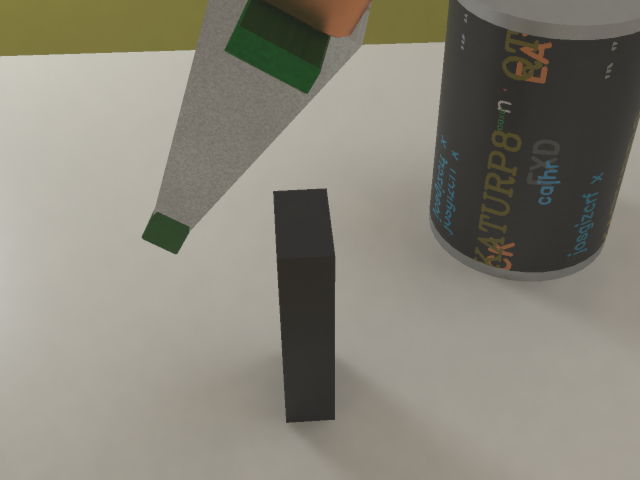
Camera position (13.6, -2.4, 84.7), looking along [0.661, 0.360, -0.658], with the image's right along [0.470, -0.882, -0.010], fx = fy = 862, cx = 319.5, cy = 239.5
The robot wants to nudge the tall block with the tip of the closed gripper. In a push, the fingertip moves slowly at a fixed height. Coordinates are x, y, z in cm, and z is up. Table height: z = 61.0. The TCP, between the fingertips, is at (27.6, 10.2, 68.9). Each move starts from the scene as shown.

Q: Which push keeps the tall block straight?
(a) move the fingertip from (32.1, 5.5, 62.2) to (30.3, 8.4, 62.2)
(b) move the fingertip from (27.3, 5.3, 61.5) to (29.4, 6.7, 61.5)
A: (b)
